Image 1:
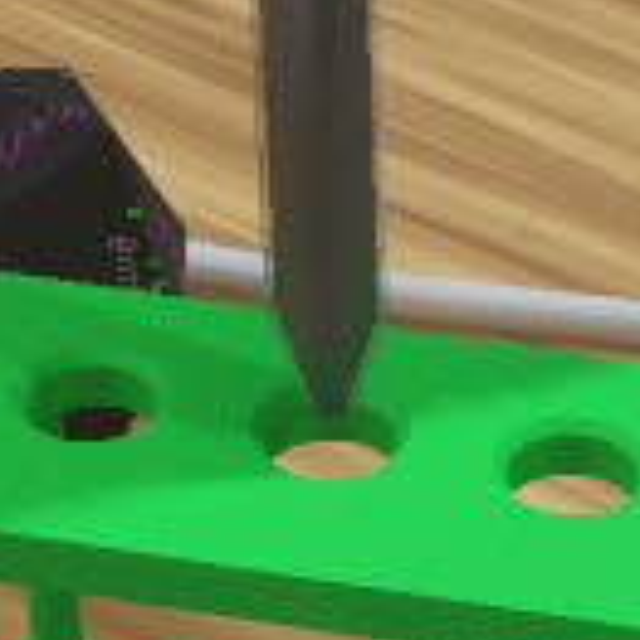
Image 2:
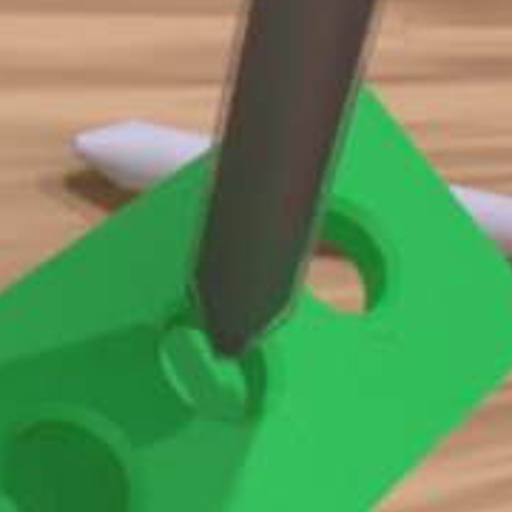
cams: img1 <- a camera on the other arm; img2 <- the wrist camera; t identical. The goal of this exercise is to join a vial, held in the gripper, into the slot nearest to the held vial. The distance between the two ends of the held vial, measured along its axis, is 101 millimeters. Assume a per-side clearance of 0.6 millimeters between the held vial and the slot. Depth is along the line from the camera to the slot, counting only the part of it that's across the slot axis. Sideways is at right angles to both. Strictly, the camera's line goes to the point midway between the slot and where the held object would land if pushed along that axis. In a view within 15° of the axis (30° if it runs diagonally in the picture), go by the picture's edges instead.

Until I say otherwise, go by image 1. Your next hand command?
Swing the vial's tail end 21° nearer to the camera, pivoting on its tip. Then guide it straight in.
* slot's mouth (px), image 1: (330, 428)
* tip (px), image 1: (332, 423)
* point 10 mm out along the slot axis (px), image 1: (327, 334)
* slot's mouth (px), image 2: (220, 357)
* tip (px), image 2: (225, 353)
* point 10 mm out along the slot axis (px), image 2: (273, 308)
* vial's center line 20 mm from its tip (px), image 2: (262, 206)
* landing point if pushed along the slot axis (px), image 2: (222, 356)
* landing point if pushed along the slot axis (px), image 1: (332, 429)

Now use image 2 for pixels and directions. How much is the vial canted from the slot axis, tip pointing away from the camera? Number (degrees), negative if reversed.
6

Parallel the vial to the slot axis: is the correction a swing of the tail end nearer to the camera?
no
